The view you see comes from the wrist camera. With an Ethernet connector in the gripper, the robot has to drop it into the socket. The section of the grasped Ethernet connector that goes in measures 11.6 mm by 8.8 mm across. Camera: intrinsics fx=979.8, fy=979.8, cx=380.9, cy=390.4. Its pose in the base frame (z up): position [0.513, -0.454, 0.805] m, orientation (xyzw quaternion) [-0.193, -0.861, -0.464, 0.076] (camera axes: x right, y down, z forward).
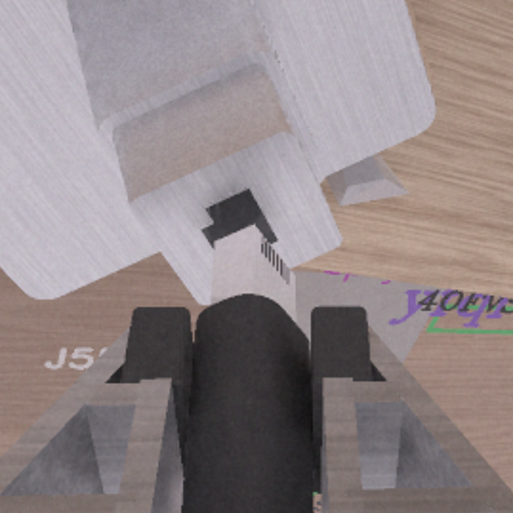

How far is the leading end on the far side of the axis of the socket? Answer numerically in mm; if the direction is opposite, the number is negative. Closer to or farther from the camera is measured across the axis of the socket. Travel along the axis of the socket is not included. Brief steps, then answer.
Leading end at (256, 257), socket at (242, 225)
Gap along the axis ≈ 4.9 mm
Pushed straight in, it lands at (248, 235)
Its miss has a component of 11.2 px further from the camera
Scale that way ≈ 4.9 px/mm
Offset = 11.2 / 4.9 = 2.3 mm
So: 2.3
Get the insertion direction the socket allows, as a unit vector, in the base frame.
[0.00, 0.00, -1.00]
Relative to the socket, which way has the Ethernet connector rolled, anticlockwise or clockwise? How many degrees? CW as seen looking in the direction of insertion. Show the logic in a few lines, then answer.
Across its leading end, its midline runs from (230, 268) to (282, 246)
Matched to the socket, that would run from (228, 265) to (284, 250)
So it's rolled about 10° anticlockwise
So: 10 degrees anticlockwise
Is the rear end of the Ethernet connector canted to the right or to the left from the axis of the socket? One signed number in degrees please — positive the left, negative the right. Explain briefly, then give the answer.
Leading end at (256, 257)
30 mm back along its center line: (251, 421)
If it were straight, that would be at (311, 419)
The difference has a component of 56.5 px to the left
At about 7.86 px/mm, that's 56.5 / 7.86 = 7.2 mm
Its rear end leans asin(7.2 / 30) = 14° that way, so its leading end points to the right
So: 14
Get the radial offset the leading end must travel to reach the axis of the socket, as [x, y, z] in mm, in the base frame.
[-0.1, -2.3, 0.0]
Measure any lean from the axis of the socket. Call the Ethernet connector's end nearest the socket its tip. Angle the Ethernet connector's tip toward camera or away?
toward
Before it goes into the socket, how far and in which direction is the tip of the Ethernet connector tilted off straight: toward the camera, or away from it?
5° away from the camera
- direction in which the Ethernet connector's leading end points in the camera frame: [-0.06, -0.78, 0.63]
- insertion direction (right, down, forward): [-0.31, -0.77, 0.56]
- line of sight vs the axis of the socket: 44 degrees
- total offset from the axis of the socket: 2.3 mm
